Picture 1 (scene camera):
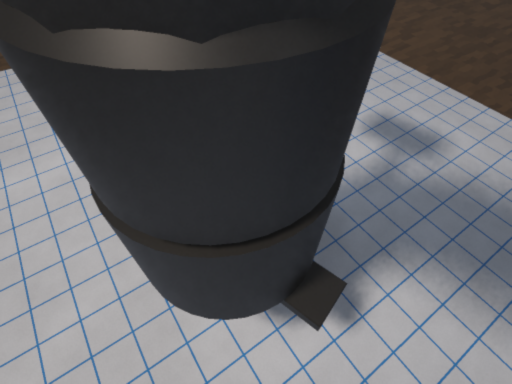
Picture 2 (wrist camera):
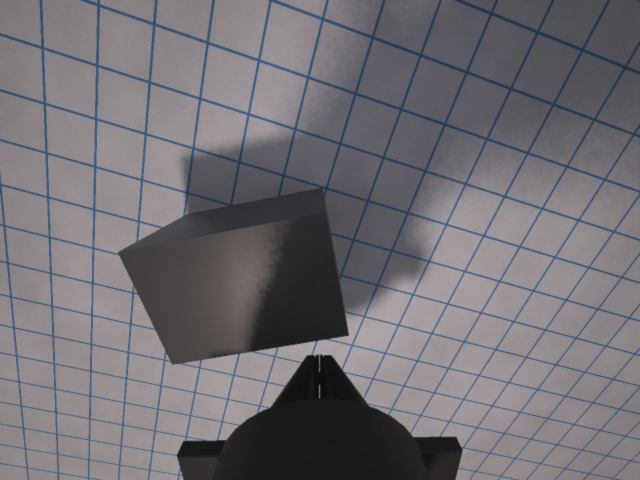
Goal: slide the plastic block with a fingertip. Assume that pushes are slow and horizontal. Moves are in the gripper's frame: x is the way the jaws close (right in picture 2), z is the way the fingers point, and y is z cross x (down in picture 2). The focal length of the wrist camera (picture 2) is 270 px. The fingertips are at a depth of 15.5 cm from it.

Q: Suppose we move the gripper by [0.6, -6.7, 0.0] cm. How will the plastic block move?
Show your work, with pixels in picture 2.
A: The push goes from [319, 362] to [330, 254].
In picture 2, it goes mostly up.
The center of mass is at [256, 265]. Projected to the push's height, it's at [252, 274].
The push's line passes right of the center of mass.
Pushing up, right of the center of mass, turns it counterclockwise.
Answer: It slides, and turns counterclockwise by about 40° (seen from above).

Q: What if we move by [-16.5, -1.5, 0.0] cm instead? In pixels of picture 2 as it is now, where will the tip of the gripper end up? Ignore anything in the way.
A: [17, 345]

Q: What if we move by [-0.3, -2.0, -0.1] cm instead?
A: [313, 336]
